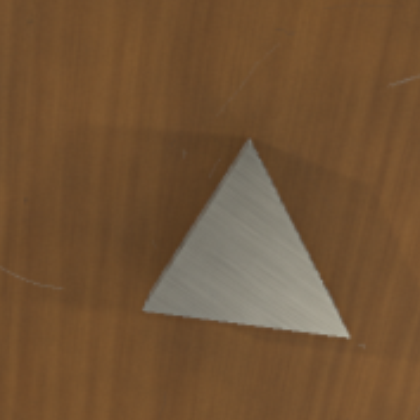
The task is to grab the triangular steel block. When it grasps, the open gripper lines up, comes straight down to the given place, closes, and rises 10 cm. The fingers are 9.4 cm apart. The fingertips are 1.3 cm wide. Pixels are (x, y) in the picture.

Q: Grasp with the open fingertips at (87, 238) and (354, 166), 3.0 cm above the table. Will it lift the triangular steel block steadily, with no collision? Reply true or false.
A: false
